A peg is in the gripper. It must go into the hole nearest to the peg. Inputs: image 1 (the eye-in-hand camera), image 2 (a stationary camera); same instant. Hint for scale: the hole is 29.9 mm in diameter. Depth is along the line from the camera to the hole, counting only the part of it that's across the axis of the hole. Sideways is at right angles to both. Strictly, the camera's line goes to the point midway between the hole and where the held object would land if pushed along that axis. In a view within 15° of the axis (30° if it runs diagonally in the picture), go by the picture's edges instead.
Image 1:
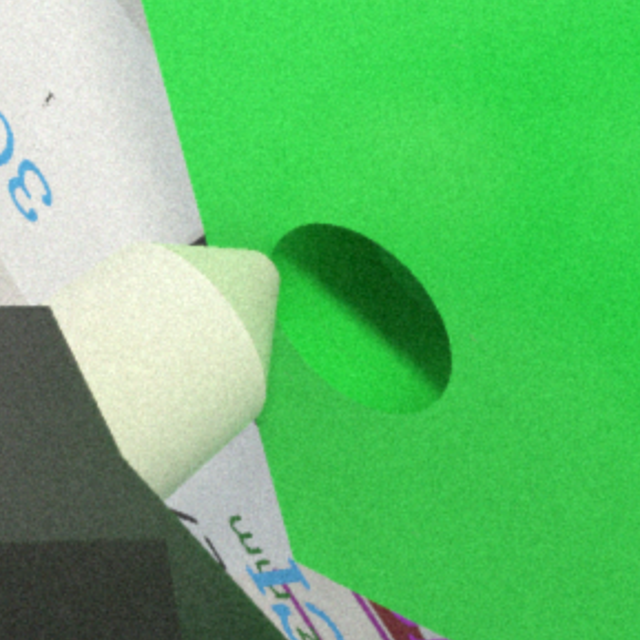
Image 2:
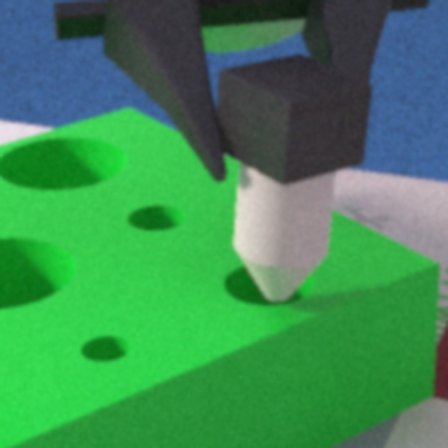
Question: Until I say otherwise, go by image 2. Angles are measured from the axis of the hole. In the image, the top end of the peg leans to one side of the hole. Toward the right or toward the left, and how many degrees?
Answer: Toward the right, 4.7°

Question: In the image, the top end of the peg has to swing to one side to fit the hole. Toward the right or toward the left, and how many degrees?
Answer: Toward the left, 4.7°
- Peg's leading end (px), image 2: (276, 296)
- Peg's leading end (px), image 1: (260, 270)
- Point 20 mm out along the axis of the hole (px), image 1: (265, 388)
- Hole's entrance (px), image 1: (352, 318)

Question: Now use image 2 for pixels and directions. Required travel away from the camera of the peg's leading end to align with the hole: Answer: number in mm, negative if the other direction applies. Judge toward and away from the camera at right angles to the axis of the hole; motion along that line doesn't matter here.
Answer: 14.1

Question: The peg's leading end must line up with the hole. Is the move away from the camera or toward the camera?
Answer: Away
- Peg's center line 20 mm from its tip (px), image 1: (171, 341)
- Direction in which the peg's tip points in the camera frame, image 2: [-0.09, 0.88, 0.46]
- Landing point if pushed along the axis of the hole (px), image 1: (272, 262)

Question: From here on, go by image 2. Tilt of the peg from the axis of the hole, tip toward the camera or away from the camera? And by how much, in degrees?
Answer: 1.3 degrees toward
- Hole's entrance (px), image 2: (268, 283)

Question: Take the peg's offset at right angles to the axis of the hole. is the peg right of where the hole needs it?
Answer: yes

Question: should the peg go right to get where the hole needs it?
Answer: no
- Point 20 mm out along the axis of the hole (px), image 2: (268, 228)
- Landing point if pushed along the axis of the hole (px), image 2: (277, 304)

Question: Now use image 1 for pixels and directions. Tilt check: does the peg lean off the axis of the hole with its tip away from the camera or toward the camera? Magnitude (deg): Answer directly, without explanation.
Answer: 4.2 degrees toward

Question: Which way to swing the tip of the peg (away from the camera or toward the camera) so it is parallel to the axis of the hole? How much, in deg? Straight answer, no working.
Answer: 4.2 degrees away
